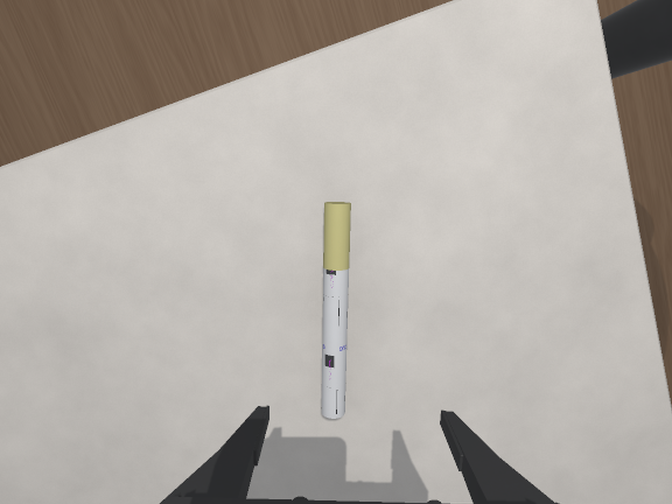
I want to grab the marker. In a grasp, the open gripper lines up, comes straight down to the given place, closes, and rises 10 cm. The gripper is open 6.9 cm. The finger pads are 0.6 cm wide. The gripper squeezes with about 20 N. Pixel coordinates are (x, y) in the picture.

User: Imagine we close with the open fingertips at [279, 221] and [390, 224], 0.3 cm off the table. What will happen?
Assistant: It's held firmly, and lifts cleanly.
